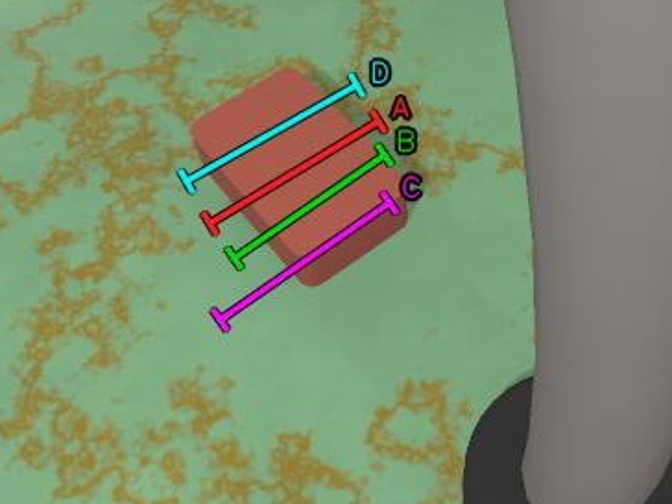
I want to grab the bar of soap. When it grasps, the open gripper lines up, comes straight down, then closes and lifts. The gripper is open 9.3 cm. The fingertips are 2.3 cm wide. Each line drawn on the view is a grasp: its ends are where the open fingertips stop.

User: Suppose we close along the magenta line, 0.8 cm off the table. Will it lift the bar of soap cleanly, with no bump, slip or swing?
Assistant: No
